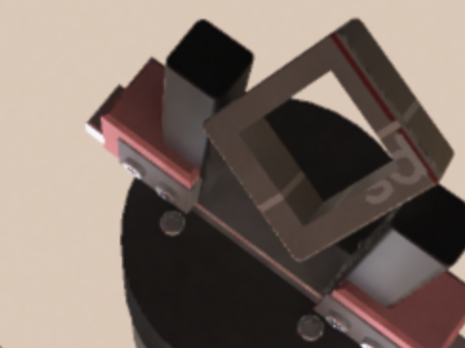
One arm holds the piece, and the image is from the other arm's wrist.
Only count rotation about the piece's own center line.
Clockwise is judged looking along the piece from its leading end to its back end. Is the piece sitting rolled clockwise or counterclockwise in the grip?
Clockwise
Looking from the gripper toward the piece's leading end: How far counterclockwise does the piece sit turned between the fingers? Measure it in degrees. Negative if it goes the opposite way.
20.5
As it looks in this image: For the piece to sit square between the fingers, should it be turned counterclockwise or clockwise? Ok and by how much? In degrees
20.5° counterclockwise
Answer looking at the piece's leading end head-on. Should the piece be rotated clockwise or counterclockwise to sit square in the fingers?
Counterclockwise
